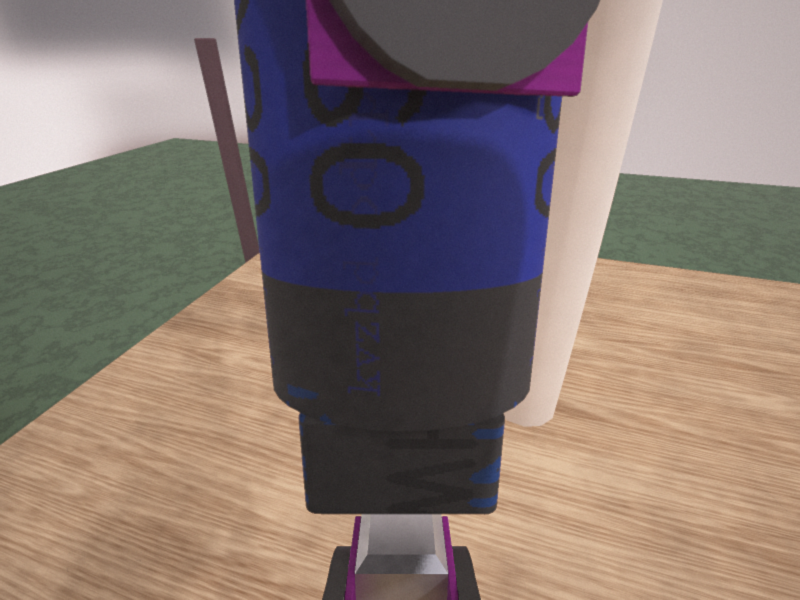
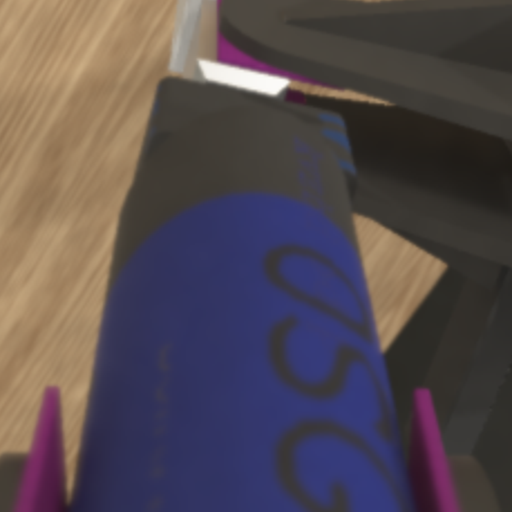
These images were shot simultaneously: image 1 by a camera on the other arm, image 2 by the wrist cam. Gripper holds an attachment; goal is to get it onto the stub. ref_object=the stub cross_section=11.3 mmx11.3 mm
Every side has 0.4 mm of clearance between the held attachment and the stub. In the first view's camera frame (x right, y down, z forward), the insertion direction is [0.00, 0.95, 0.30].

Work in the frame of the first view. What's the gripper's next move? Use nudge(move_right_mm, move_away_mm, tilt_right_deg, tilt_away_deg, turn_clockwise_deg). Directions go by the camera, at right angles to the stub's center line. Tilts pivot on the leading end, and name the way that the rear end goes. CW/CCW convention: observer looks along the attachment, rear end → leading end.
nudge(0.0, -0.2, 0, 0, 0)

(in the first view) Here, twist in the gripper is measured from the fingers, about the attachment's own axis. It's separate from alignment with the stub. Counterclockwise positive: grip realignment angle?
+14°

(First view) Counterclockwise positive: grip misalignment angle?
-14°
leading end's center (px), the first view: x=401, y=452
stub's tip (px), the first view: x=401, y=526
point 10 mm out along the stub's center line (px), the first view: x=401, y=463
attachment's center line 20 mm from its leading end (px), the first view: x=402, y=300
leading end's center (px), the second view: x=230, y=173
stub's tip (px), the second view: x=232, y=117
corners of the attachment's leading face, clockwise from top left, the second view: x=160, y=71, x=347, y=113, x=295, y=267, x=119, y=230
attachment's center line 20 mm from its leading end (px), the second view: x=232, y=307
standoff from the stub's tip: 12 mm
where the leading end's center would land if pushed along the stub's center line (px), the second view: x=230, y=117
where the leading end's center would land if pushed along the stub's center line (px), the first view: x=401, y=525
